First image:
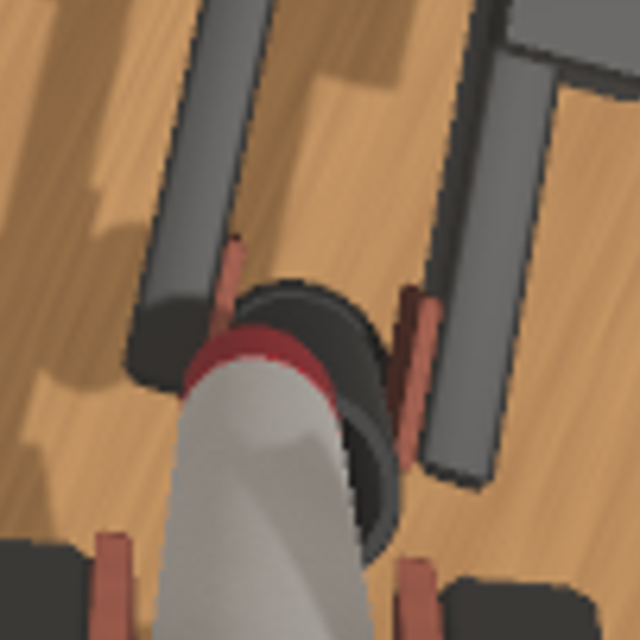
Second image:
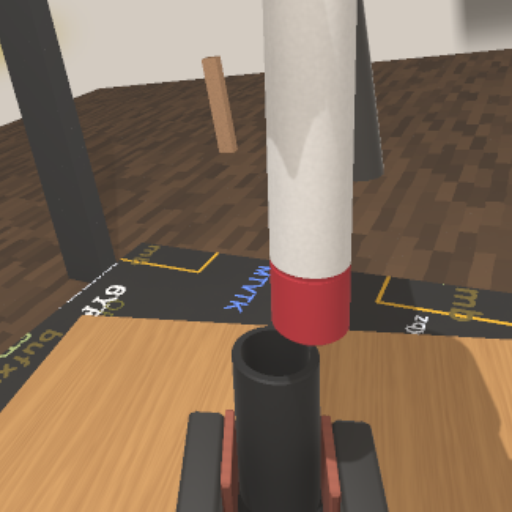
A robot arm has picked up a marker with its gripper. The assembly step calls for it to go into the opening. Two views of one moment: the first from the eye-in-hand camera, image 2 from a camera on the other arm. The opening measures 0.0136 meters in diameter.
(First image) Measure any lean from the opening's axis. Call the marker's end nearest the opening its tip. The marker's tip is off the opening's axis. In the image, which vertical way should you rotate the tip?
Up
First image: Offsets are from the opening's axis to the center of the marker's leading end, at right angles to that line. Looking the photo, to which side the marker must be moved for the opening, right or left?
Right
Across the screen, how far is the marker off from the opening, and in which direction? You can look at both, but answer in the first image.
3.9 mm to the left
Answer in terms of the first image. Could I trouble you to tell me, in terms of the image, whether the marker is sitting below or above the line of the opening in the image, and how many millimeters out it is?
Above, 9.6 mm
